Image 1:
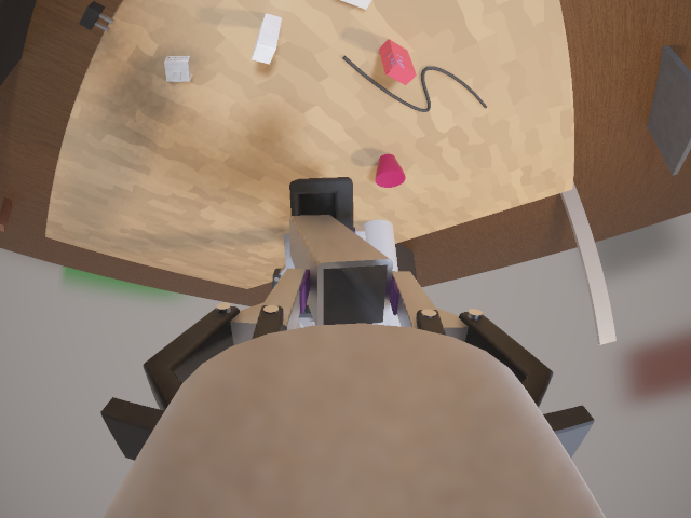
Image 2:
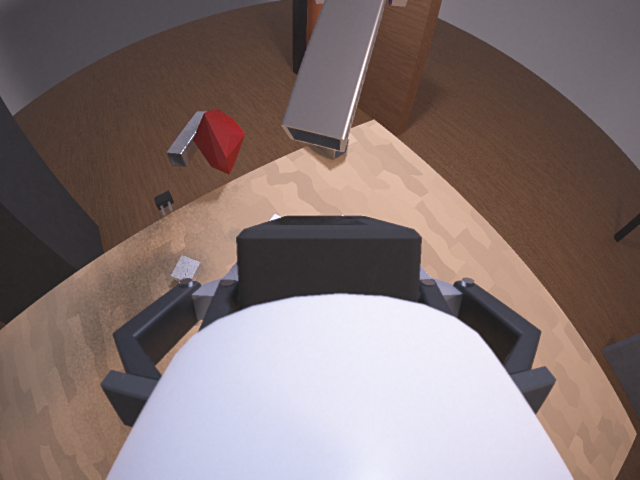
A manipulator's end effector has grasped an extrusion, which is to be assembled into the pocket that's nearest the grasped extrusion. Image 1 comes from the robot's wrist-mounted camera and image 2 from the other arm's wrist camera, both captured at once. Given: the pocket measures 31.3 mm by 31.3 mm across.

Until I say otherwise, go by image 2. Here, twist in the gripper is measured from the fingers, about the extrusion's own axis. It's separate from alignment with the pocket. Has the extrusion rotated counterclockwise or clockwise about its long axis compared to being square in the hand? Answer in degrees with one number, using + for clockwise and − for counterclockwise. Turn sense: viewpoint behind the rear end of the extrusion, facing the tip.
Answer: 0
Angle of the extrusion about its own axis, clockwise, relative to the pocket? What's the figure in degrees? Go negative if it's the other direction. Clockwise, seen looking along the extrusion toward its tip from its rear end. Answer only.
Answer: 3
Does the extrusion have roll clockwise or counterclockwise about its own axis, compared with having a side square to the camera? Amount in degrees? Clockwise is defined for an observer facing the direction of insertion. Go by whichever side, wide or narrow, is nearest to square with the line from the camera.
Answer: clockwise, 8°
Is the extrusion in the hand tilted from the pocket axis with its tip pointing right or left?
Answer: left
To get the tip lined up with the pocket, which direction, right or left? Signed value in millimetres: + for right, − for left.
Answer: 1.0
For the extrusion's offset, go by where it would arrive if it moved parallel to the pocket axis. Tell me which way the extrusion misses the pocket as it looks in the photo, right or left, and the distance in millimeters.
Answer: Left, 1.0 millimeters
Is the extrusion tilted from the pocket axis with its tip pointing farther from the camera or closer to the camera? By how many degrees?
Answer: 0°
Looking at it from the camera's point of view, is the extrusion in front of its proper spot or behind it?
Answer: front
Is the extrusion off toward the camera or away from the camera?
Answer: toward the camera
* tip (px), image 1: (310, 236)
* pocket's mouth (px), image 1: (316, 212)
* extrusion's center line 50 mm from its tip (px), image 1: (325, 255)
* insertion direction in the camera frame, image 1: [0.00, -0.31, 0.95]
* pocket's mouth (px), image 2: (317, 217)
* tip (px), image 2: (315, 139)
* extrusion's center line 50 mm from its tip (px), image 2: (341, 53)
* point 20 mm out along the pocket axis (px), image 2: (317, 178)
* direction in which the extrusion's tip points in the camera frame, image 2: [-0.27, 0.96, 0.12]
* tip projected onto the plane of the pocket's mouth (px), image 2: (315, 218)
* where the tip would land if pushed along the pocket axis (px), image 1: (316, 225)
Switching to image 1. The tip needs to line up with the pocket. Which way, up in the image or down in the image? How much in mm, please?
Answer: up, 10.5 mm
